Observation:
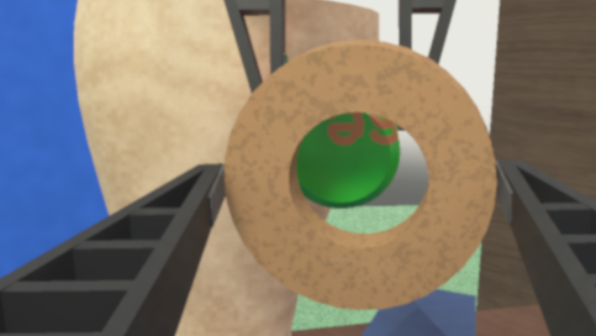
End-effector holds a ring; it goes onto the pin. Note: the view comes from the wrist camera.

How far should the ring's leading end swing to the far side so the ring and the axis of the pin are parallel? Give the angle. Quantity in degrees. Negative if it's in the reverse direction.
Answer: -1.4
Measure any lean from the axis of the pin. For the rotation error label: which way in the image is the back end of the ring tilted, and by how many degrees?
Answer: Left, 5.5°
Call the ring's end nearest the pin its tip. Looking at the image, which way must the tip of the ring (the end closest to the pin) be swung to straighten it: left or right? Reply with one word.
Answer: left
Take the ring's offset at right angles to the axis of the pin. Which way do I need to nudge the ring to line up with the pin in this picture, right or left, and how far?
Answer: Left, 4.3 mm
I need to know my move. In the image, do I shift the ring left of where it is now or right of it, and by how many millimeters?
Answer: Left of it, 4.3 mm
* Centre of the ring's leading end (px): (362, 169)
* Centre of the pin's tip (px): (340, 154)
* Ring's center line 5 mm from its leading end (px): (360, 176)
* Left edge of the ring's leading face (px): (234, 160)
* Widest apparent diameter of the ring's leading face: 260 px
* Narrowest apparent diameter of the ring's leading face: 250 px
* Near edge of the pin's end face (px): (342, 106)
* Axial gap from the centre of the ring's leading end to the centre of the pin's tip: 9.5 mm
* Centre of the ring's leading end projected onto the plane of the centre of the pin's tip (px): (362, 155)
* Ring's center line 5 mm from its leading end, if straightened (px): (362, 177)
